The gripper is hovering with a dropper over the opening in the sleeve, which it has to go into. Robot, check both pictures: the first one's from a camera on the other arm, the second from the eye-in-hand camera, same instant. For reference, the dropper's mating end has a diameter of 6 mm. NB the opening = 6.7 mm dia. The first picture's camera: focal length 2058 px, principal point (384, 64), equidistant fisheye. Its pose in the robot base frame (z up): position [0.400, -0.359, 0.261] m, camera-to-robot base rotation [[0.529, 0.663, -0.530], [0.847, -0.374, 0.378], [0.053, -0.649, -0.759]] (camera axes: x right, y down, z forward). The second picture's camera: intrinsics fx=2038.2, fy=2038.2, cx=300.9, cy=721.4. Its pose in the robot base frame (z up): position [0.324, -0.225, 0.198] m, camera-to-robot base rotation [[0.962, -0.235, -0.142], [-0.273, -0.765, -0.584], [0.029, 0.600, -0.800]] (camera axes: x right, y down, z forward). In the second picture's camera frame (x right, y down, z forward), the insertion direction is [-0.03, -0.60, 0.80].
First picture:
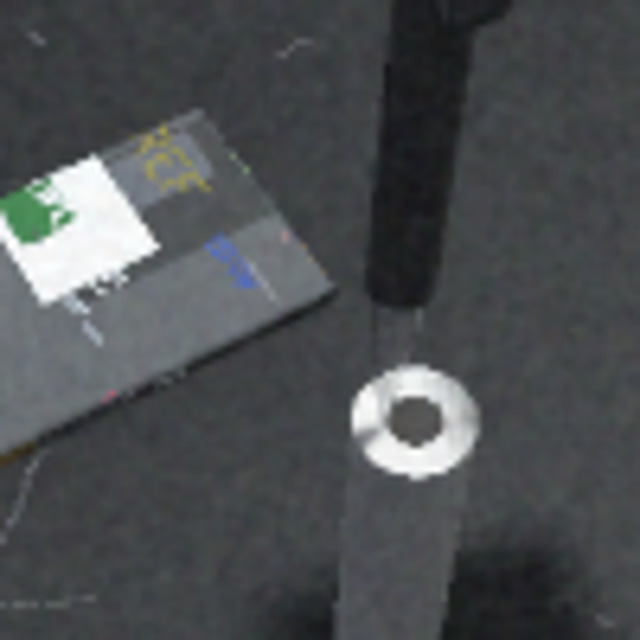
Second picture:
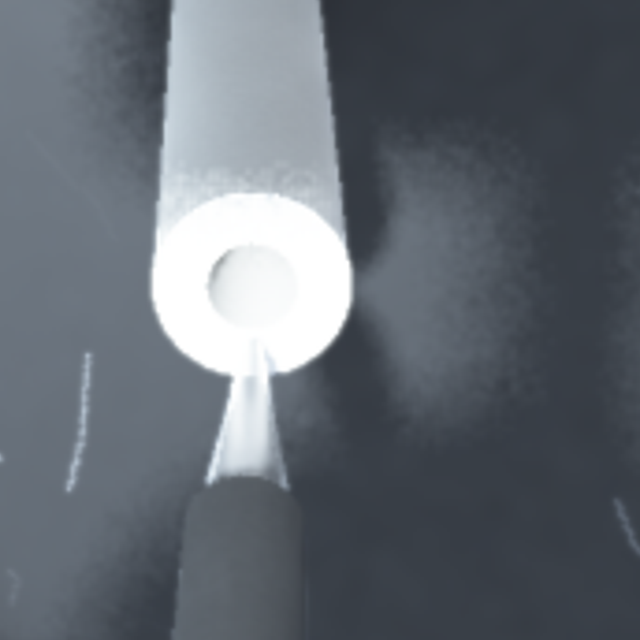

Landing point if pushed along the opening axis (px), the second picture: (253, 335)
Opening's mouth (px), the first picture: (415, 420)
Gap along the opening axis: 1 mm
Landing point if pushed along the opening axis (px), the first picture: (382, 428)
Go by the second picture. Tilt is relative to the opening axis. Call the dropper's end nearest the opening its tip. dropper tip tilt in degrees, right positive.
2
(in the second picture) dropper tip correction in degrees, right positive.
-2
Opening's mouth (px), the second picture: (252, 286)
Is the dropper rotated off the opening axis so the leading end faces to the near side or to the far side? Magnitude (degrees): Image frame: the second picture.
1° to the far side
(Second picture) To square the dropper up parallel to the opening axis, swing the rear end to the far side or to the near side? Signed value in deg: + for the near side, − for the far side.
-1
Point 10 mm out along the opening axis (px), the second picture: (253, 350)
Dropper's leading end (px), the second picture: (253, 344)
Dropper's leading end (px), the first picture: (382, 421)
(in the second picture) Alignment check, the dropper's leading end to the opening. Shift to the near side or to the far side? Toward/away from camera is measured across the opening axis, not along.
Near side
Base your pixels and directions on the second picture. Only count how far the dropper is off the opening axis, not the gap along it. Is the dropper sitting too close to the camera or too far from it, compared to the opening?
Too far
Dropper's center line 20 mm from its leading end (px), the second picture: (247, 479)
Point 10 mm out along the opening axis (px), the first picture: (421, 373)
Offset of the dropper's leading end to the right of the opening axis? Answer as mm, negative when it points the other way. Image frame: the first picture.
-4
